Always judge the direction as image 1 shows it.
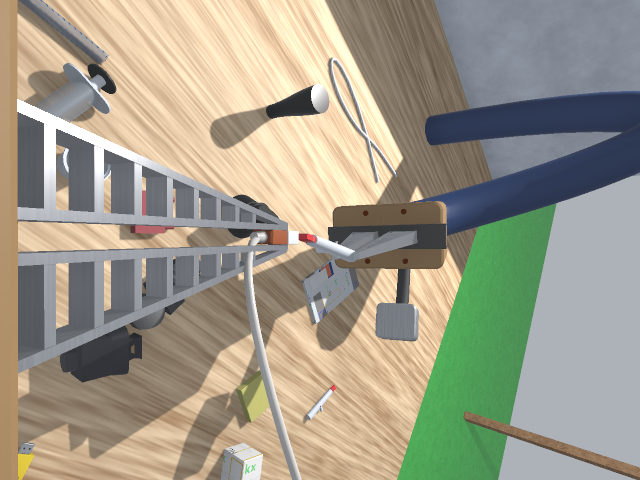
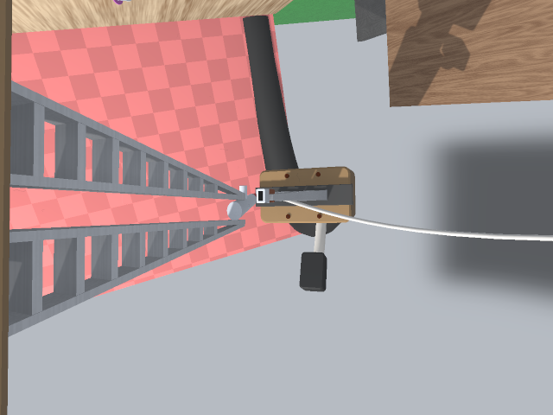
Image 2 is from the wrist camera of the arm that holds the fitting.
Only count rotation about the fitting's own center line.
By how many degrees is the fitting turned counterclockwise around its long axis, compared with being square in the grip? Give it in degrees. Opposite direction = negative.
-1.3
